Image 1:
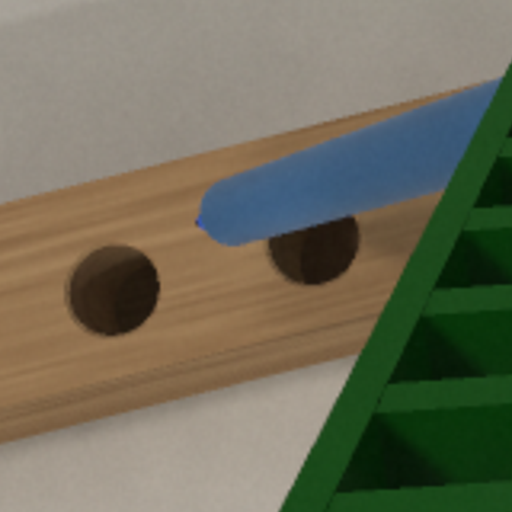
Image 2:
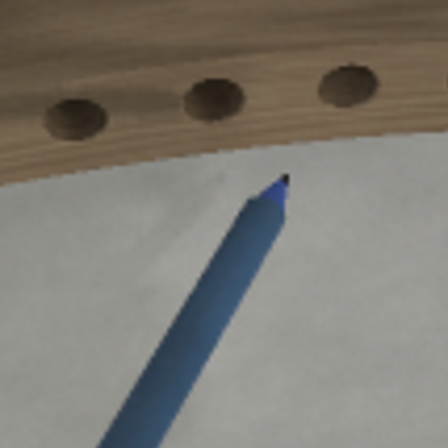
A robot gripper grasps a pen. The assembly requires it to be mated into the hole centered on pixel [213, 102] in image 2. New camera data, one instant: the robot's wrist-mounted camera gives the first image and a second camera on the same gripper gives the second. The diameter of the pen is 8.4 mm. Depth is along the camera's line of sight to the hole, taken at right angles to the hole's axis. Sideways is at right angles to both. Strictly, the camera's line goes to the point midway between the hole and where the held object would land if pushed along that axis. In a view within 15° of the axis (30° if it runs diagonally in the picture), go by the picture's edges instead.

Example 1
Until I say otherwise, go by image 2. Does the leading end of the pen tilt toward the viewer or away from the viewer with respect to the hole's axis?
Away
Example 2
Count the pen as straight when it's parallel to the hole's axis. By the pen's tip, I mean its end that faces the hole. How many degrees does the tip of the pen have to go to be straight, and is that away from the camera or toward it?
18°, toward the camera
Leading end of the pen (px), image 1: (198, 223)
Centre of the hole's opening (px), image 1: (313, 238)
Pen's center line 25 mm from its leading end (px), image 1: (267, 201)
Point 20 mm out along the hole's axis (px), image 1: (280, 215)
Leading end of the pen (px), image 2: (287, 175)
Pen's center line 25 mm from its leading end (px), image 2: (242, 251)
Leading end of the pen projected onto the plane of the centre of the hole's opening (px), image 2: (261, 101)
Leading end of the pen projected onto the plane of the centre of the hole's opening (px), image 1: (240, 247)
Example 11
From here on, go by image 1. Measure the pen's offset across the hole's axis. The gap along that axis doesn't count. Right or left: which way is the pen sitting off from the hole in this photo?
left
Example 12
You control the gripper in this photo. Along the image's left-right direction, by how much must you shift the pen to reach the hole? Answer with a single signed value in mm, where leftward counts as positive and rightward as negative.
-10.2 mm
